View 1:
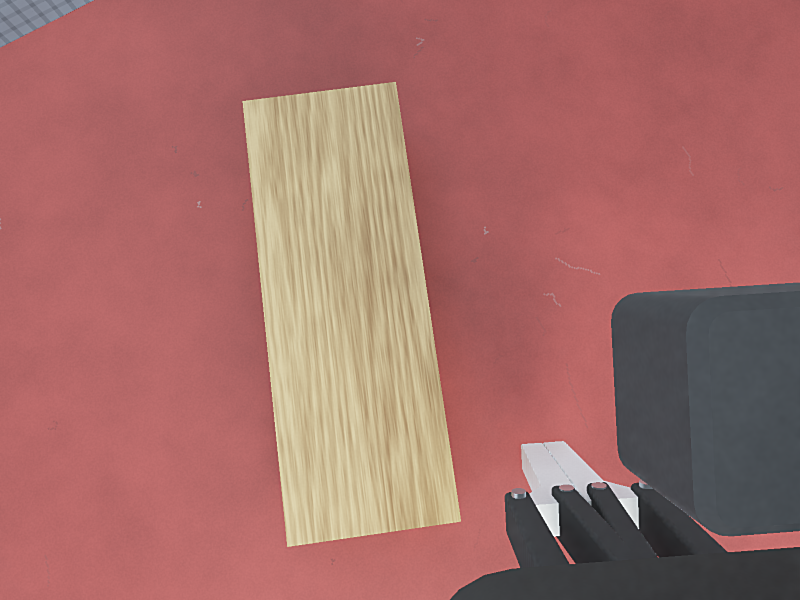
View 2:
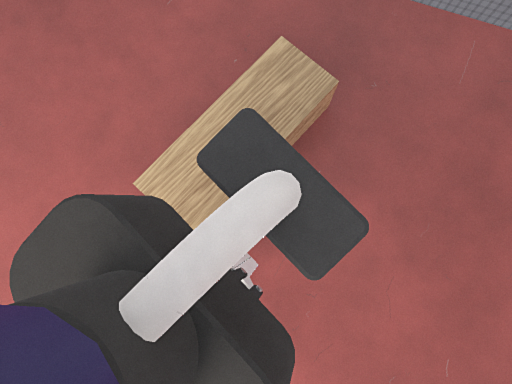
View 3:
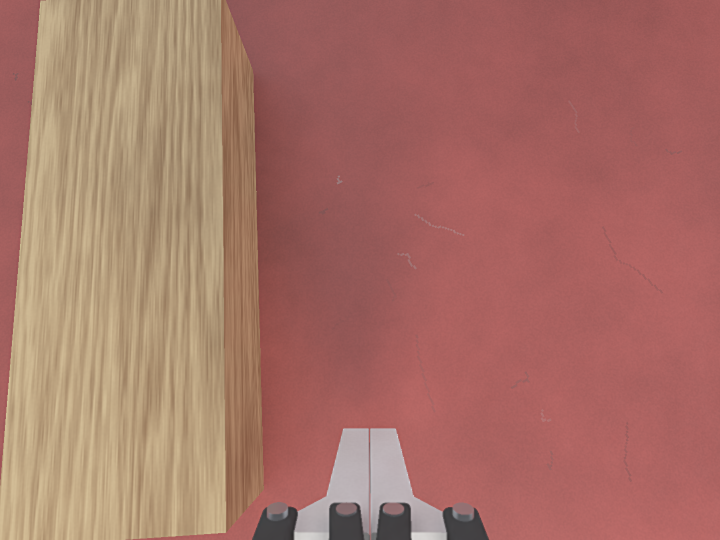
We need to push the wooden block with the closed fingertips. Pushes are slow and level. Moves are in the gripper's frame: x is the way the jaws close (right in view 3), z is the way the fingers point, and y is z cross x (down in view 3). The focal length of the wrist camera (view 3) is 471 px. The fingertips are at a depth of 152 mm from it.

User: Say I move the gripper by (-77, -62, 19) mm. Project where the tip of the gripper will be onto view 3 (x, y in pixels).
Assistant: (152, 250)

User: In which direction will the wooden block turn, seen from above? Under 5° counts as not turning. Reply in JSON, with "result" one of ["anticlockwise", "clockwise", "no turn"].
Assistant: {"result": "clockwise"}
